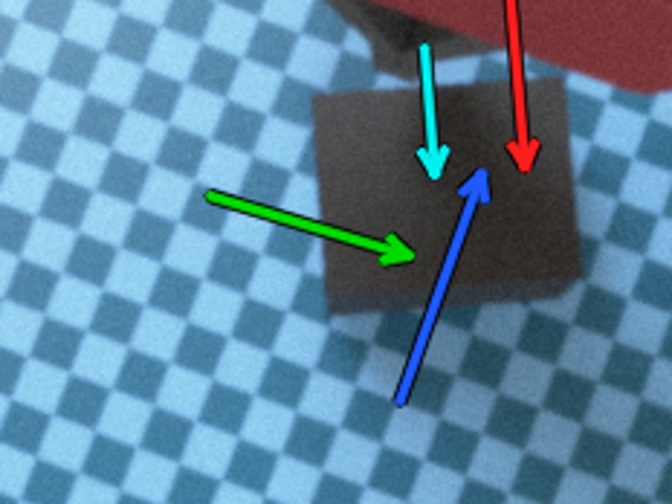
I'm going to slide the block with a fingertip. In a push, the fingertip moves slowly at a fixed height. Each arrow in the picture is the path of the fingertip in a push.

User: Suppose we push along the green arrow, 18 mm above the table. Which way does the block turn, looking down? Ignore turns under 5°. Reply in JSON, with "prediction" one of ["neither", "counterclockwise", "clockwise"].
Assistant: {"prediction": "counterclockwise"}

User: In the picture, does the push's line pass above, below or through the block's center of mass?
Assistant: Below it

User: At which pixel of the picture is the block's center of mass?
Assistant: (440, 200)

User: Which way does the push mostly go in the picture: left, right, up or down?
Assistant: right

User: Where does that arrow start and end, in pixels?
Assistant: From (210, 196) to (409, 255)
